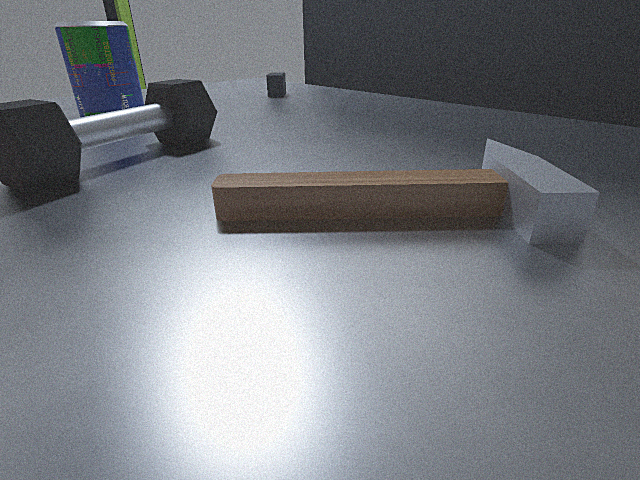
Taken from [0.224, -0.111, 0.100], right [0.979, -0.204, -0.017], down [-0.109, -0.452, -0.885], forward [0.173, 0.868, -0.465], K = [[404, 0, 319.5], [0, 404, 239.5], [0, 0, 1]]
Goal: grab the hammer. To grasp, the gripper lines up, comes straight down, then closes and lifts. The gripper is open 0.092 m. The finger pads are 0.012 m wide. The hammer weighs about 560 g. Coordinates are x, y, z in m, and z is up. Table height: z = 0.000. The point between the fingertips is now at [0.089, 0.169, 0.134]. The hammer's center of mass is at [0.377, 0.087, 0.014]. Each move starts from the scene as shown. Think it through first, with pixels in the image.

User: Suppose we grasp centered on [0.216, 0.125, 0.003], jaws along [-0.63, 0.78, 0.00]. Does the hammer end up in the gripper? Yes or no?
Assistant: Open fingertips: [188, 190] and [286, 226]
Their height above the table: 0.003 m
Way in: clear.
The fingers overlap it by 0.017 m from their tips.
They meet a corner or a slope.
That's too steep for friction to hold.
Answer: No

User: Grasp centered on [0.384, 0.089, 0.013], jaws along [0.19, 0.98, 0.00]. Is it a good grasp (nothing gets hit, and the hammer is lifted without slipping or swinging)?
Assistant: Open fingertips: [487, 164] and [556, 220]
Their height above the table: 0.013 m
Way in: a finger hits the hammer at [488, 143].
Answer: No.
